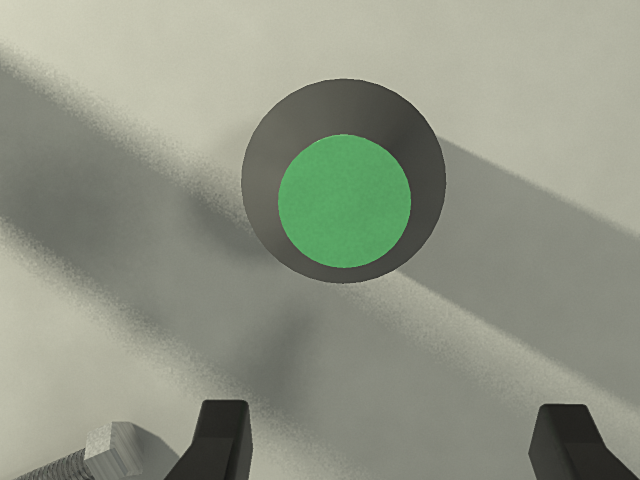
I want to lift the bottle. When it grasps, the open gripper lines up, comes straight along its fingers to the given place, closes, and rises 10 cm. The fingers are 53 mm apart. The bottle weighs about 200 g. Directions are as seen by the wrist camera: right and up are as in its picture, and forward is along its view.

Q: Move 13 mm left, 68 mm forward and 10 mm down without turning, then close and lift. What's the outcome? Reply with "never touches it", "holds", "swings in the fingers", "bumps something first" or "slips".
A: never touches it

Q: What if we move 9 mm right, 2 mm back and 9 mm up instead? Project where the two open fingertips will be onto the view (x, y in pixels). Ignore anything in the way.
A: (298, 380) and (585, 384)

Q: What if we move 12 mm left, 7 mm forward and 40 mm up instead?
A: (195, 217) and (458, 217)

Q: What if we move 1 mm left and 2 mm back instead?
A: (247, 428) and (533, 432)

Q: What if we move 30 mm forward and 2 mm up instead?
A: (265, 378) and (487, 380)

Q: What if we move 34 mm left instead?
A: (71, 425) and (350, 429)

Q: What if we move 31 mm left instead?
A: (89, 425) and (368, 429)

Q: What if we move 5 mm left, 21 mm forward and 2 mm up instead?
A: (240, 387) and (477, 389)

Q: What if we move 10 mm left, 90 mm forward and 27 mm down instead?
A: (252, 422) and (407, 424)
